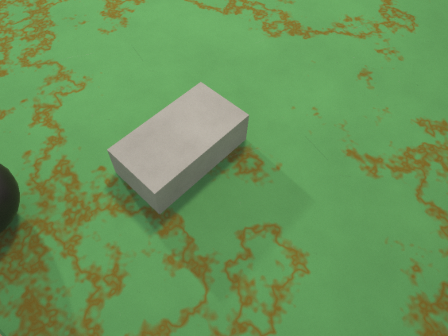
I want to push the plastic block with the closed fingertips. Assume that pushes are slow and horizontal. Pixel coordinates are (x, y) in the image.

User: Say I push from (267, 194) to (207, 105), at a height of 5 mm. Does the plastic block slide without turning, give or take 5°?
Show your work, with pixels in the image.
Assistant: In the image, it goes mostly up.
The center of mass is at (181, 144). Projected to the push's height, it's at (182, 151).
The push's line passes right of the center of mass.
Pushing up, right of the center of mass, turns it counterclockwise.
Answer: No.
